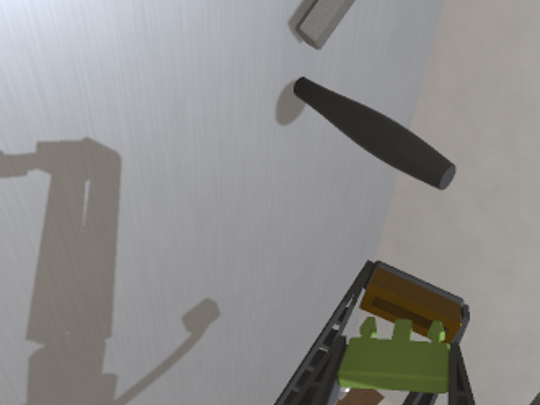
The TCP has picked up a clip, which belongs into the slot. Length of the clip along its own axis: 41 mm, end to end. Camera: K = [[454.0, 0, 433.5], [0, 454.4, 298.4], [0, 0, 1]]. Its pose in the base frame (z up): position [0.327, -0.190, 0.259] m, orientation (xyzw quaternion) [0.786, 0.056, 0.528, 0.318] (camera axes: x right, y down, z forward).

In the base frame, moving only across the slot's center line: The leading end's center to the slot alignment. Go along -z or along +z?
+z

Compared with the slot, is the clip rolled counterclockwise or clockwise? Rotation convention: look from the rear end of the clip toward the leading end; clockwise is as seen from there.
Counterclockwise

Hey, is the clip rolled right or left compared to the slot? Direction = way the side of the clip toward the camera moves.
Left

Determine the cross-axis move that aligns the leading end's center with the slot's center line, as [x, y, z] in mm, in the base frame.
[0.9, 0.9, 1.9]

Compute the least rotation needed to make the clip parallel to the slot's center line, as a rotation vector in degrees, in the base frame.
[0, 0, 0]

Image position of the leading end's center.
(404, 323)

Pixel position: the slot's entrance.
(410, 316)

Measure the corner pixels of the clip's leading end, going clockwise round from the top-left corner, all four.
(367, 316), (441, 321), (440, 330), (367, 325)

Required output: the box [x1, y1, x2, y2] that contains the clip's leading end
[367, 316, 441, 330]

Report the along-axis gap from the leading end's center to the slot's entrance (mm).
5.8 mm

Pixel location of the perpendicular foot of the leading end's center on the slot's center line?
(409, 323)

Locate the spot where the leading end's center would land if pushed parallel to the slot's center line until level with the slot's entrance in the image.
(405, 316)
